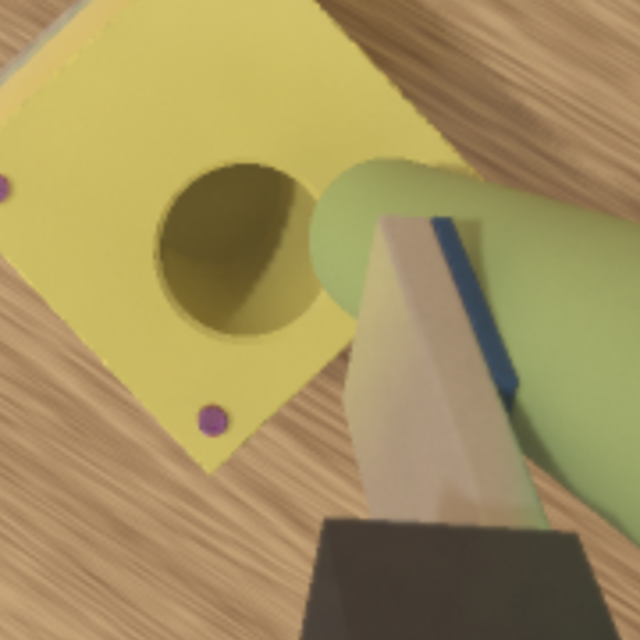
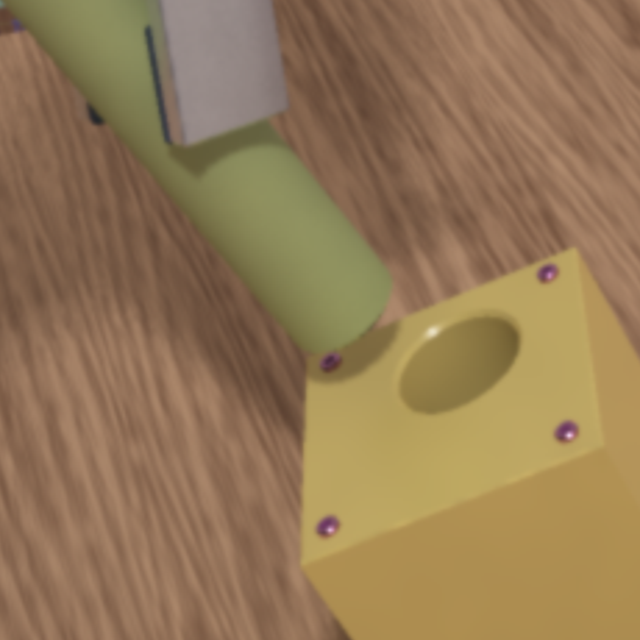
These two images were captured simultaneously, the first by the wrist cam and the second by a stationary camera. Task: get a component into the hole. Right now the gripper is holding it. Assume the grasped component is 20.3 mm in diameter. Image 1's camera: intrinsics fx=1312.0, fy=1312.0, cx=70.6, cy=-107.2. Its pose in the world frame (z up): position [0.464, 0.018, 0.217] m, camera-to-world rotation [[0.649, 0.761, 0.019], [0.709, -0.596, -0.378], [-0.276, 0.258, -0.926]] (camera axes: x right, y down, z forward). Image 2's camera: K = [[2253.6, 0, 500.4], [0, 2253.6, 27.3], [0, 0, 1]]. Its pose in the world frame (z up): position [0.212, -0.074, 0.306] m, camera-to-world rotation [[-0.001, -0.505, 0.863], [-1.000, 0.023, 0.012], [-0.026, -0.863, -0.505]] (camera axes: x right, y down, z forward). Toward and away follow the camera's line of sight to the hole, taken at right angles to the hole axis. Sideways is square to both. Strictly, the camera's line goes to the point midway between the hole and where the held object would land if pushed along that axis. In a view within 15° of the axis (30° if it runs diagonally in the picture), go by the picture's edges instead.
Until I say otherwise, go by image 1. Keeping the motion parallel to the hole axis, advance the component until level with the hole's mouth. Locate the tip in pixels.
[362, 215]
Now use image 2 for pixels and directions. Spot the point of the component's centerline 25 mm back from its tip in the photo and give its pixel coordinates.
[268, 218]
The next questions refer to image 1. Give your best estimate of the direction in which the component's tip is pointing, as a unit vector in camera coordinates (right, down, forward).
[-0.03, 0.12, 0.99]
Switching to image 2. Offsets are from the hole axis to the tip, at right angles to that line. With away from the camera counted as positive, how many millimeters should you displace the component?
-11 mm
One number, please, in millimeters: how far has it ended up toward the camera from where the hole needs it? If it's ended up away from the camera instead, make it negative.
-11 mm
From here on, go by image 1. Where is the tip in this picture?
[387, 239]
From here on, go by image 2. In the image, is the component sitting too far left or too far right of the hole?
Left
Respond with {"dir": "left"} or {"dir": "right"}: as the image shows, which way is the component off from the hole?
{"dir": "left"}
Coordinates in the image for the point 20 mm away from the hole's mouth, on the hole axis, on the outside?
[404, 277]
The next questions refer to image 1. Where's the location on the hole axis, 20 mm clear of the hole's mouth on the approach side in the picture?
[272, 294]
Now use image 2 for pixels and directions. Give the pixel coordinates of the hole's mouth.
[456, 360]
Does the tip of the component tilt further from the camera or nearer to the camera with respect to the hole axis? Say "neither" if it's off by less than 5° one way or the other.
neither
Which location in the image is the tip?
[347, 312]
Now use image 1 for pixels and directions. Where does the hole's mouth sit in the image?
[246, 251]
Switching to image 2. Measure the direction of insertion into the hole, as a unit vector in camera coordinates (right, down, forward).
[0.43, 0.77, 0.48]
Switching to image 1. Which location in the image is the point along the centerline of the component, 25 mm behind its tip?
[452, 272]
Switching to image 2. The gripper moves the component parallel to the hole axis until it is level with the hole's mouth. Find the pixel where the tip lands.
[380, 365]
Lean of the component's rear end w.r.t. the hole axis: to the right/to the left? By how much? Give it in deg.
6° left
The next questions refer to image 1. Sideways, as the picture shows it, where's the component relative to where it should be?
Too far right
